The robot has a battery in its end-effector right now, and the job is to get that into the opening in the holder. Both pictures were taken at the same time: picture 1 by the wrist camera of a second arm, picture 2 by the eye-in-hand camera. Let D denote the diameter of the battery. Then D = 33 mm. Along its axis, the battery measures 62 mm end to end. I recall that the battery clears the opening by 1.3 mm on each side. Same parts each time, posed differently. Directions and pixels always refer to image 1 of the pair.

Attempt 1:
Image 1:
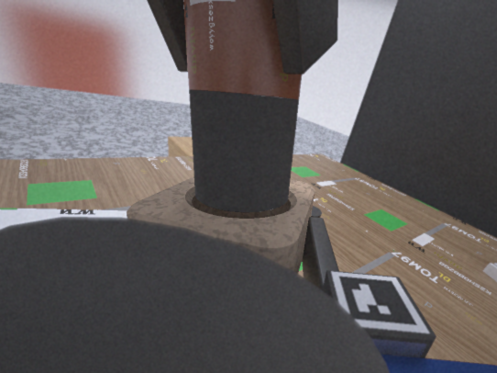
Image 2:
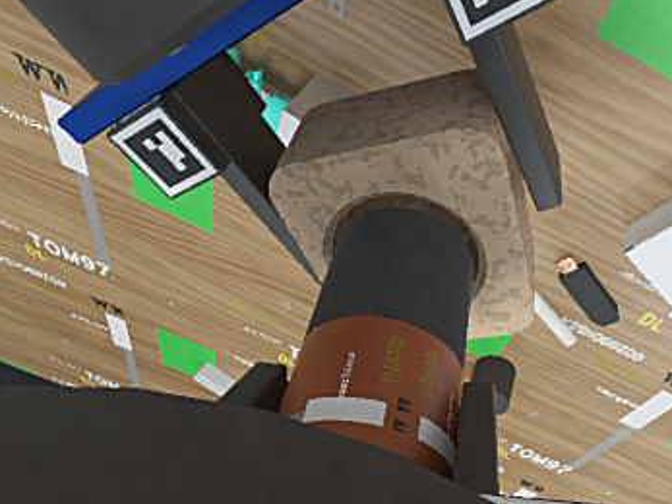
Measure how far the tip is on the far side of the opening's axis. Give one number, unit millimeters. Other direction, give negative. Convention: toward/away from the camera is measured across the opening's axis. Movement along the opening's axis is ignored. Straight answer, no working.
0.0
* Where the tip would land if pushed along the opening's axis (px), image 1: (242, 194)
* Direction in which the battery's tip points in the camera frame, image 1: [-0.08, 0.90, 0.42]

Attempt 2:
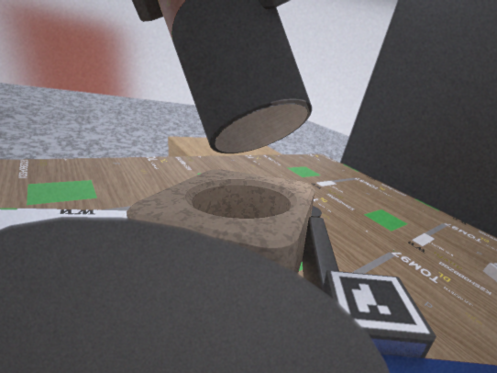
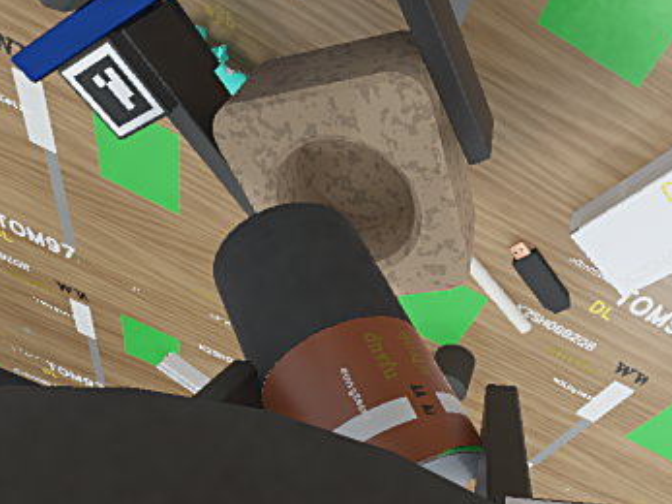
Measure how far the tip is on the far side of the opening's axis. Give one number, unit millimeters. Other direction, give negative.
-4.7
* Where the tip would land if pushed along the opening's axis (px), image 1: (257, 200)
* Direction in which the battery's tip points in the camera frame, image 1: [0.34, 0.94, 0.00]

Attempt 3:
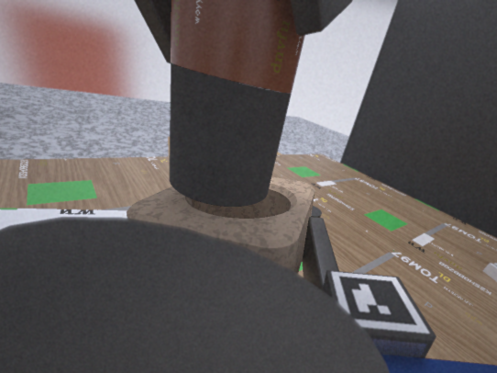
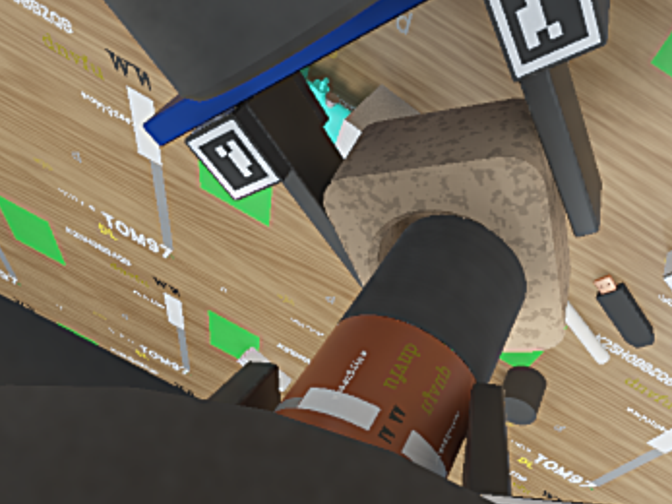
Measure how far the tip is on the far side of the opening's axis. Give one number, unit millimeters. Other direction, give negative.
-1.4
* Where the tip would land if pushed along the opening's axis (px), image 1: (221, 195)
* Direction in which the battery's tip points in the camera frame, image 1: [-0.22, 0.84, 0.49]
